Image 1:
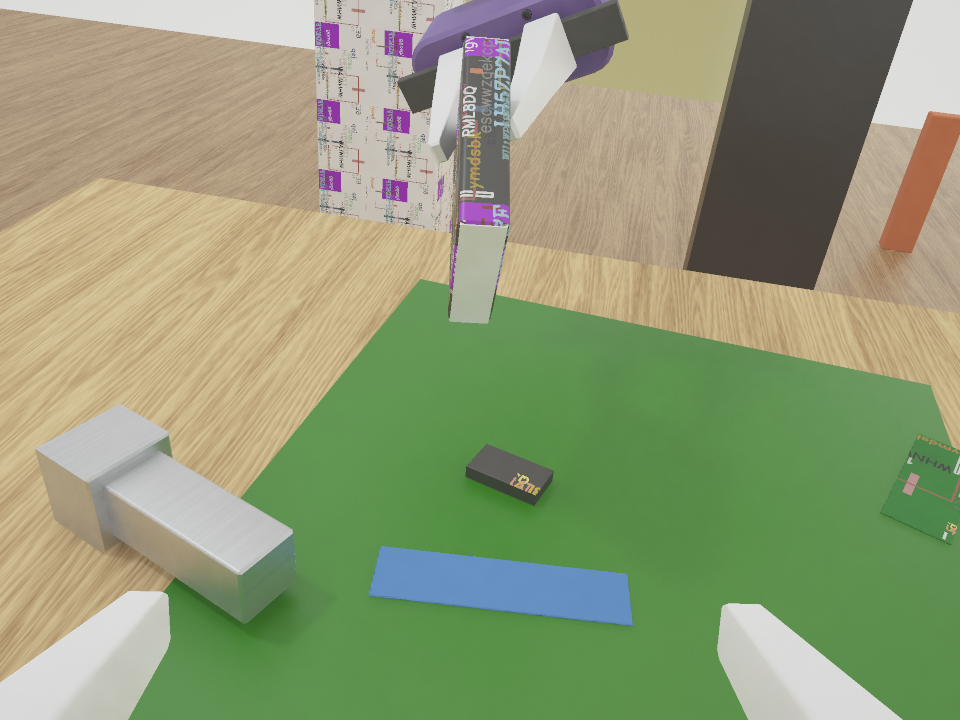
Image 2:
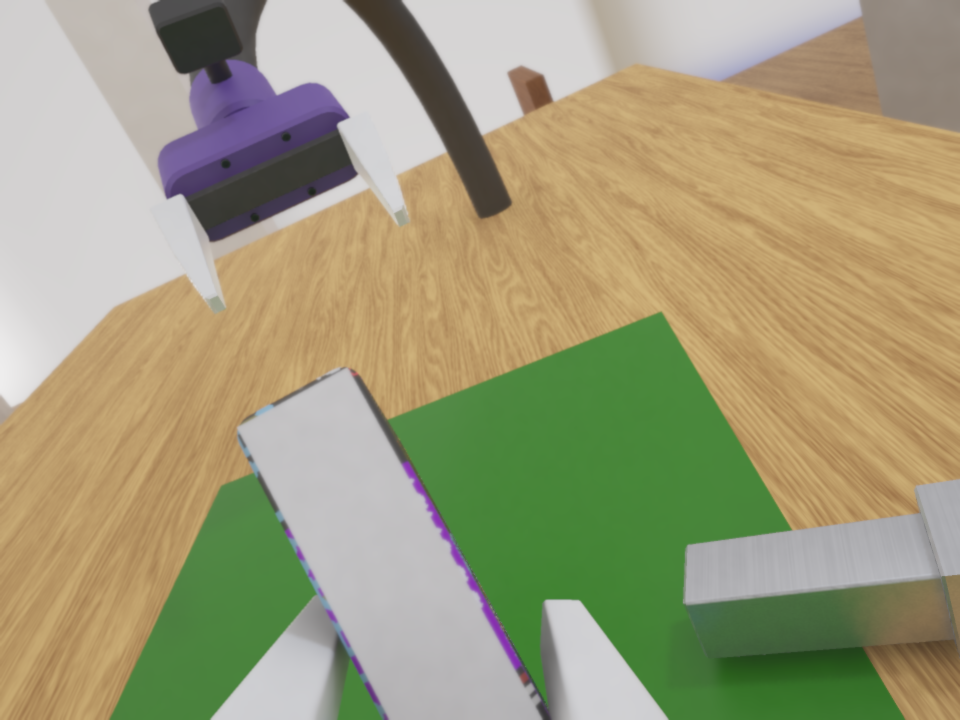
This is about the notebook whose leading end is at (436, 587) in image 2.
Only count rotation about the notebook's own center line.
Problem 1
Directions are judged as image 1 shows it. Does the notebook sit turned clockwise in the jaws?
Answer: Yes

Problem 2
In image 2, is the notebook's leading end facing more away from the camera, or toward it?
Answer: Away
